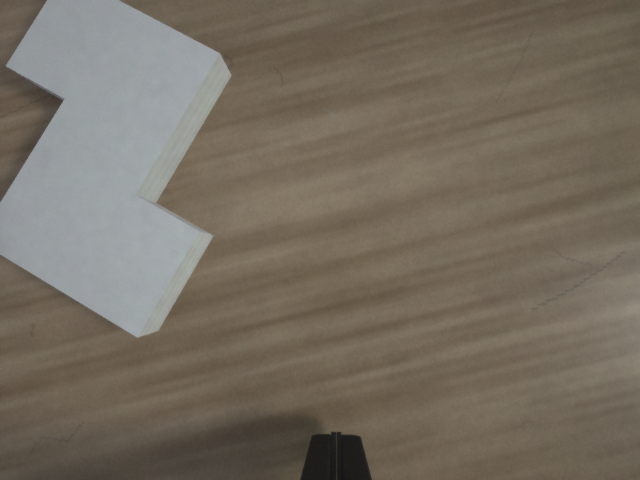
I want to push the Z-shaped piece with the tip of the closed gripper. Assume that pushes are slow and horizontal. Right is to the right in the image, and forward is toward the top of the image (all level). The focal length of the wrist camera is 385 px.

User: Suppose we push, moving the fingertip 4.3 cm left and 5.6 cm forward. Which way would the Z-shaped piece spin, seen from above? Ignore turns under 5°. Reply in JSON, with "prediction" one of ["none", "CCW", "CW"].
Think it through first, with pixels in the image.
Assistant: The push goes from (336, 447) to (169, 222).
In the image, it goes mostly up.
The center of mass is at (112, 152).
The push's line passes through the center of mass.
Pushing up, through the center of mass, slides it with almost no turn.
Answer: {"prediction": "none"}

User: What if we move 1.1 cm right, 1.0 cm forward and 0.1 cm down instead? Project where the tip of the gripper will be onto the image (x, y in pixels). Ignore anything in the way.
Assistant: (380, 405)

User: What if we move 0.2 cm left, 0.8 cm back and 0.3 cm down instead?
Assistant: (328, 476)

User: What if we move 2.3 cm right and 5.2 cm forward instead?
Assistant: (427, 233)

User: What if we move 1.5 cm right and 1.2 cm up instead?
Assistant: (405, 474)
